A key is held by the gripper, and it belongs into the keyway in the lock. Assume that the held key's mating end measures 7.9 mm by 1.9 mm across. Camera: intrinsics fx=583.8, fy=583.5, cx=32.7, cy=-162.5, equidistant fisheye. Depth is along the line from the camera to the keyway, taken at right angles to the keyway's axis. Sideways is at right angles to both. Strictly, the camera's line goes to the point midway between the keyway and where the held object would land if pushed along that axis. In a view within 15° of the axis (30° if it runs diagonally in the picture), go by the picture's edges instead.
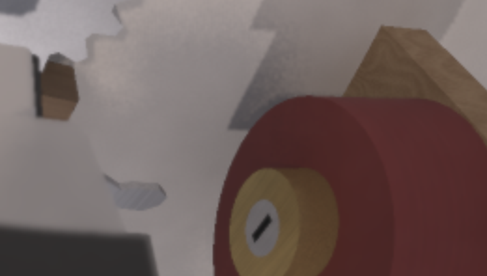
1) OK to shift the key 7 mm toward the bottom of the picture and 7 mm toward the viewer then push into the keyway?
Not yet. That move goes the wrong way. Tilt the key's tail end 4° toward the bottom of the picture and 10° away from the viewer, pivoting on its tip. Shift the key 7 mm toward the bottom of the picture and 7 mm away from the viewer. Then push it straight in.
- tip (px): x=162, y=197
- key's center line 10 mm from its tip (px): x=120, y=191
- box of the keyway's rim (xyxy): [251, 212, 272, 243]
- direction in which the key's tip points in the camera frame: [0.90, 0.38, 0.21]
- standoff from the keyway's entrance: 29 mm
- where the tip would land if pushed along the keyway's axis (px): x=281, y=198
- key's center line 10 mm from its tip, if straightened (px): x=116, y=195
